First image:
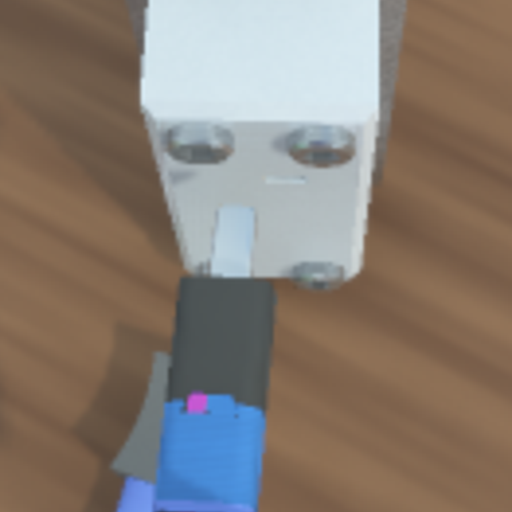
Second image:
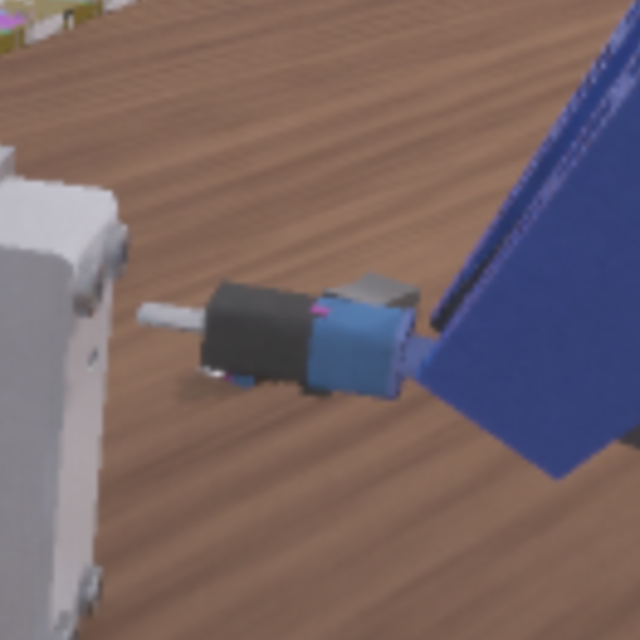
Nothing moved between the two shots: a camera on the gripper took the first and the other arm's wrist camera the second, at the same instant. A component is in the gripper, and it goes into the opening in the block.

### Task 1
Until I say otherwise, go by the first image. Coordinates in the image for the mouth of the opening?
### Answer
(286, 179)

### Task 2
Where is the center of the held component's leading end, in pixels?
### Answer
(237, 207)

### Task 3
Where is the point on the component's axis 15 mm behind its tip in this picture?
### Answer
(221, 360)

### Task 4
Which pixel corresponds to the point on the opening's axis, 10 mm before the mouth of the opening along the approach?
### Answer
(283, 271)

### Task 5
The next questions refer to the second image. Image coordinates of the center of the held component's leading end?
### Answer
(140, 312)

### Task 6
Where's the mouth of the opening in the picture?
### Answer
(92, 360)

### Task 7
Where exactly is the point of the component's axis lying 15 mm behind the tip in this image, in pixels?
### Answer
(274, 334)

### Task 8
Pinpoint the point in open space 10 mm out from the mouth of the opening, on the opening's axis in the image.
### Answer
(176, 373)

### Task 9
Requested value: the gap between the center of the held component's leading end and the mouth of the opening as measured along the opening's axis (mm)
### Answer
6.1

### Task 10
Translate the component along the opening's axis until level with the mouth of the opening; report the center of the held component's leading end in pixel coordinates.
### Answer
(87, 304)

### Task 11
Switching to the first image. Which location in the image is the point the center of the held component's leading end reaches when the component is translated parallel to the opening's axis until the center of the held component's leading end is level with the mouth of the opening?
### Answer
(239, 149)

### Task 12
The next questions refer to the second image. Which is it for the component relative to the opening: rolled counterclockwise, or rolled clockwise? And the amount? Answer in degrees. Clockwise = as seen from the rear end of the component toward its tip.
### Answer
Unclear from this view: probably between 24.0° clockwise and 9.0° counterclockwise. A closer look or another angle would help.

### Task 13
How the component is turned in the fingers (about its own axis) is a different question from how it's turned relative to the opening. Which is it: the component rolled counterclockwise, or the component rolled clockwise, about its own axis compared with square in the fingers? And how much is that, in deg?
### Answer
Unclear from this view: somewhere between 3.0° clockwise and 30.0° counterclockwise. A closer look or another angle would help.

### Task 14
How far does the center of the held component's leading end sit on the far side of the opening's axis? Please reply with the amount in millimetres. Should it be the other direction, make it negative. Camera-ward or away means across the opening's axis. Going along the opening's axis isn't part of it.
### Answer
-7.7

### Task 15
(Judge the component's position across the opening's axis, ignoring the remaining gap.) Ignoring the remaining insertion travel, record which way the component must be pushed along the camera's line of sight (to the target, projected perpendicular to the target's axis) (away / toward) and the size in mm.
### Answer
Away, 7.7 mm

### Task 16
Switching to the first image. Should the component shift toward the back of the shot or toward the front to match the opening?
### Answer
Toward the back

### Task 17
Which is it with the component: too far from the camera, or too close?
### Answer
Too close to the camera, 8.6 mm.

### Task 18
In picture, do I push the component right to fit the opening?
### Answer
Yes

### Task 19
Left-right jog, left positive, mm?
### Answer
-4.9 mm
